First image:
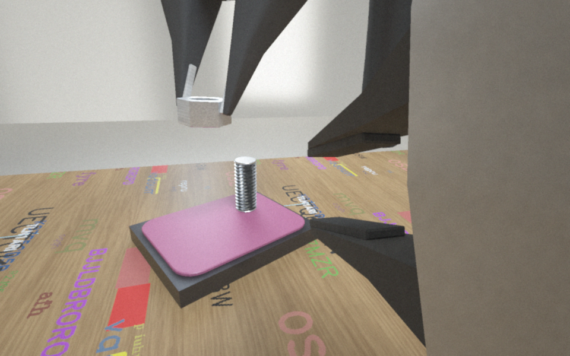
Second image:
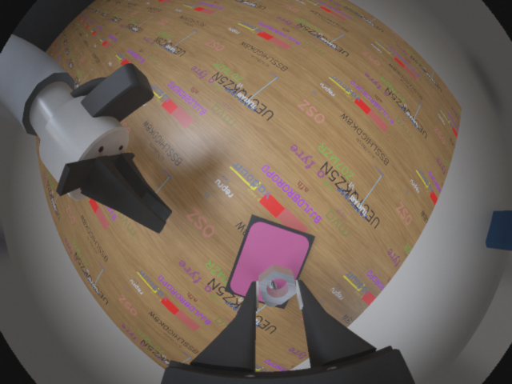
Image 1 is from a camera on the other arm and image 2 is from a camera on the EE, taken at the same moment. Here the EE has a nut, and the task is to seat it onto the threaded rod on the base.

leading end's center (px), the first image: (205, 123)
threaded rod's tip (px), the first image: (245, 159)
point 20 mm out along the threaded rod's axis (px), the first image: (245, 132)
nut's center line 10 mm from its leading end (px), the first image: (204, 105)
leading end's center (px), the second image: (276, 280)
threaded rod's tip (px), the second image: (271, 301)
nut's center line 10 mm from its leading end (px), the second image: (277, 286)
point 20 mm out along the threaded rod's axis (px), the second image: (273, 311)
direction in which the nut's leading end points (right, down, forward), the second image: [0.00, 0.03, 1.00]
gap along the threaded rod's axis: 31.8 mm
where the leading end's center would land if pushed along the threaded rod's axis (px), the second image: (273, 267)
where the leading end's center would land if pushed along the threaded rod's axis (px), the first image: (208, 175)
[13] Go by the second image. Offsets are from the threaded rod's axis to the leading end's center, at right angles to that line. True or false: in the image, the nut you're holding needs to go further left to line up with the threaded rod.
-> True
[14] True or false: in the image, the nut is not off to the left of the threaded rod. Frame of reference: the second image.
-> True
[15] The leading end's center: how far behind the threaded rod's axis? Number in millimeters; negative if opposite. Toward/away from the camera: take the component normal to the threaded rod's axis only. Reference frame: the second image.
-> -36.5
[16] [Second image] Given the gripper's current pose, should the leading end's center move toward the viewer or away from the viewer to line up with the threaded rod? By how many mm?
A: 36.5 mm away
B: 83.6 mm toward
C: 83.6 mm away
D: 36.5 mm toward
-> A
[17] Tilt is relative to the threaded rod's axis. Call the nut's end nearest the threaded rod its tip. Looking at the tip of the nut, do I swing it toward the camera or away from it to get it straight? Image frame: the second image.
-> Away
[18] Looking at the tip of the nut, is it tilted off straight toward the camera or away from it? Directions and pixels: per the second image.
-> Toward
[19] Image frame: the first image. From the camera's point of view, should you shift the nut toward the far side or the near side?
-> The far side
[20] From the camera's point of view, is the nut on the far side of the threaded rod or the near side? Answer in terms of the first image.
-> The near side
